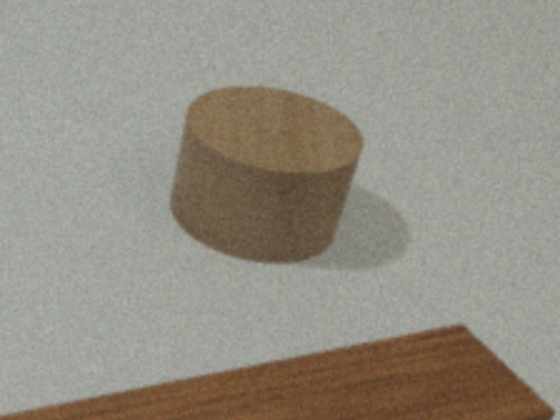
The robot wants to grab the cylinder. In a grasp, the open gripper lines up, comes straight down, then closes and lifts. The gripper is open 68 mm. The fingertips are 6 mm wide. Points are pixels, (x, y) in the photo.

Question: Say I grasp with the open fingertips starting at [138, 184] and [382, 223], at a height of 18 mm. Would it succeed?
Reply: No
